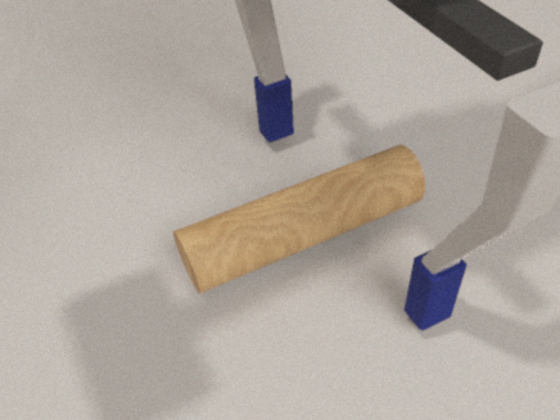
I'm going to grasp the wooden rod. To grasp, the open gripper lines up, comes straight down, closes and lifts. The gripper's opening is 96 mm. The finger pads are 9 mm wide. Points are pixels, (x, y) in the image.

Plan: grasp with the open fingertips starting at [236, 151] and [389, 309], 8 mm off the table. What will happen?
It's held firmly, and lifts cleanly.
